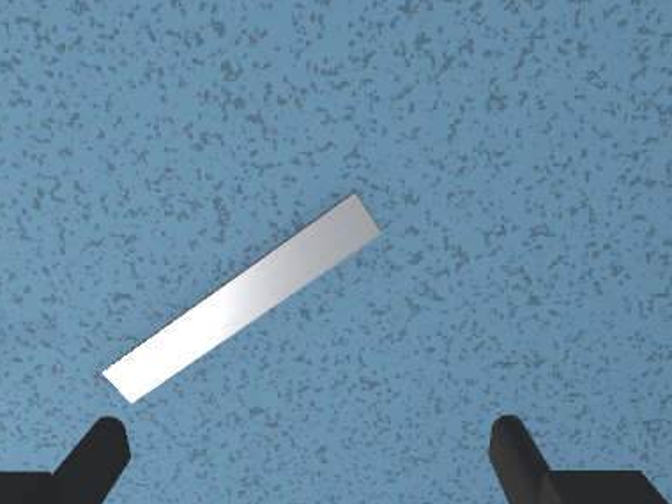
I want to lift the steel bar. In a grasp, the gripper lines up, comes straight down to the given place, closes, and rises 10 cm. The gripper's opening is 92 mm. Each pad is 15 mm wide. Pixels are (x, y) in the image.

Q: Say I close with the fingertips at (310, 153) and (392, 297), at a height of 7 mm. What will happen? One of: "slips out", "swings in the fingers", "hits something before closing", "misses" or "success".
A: swings in the fingers
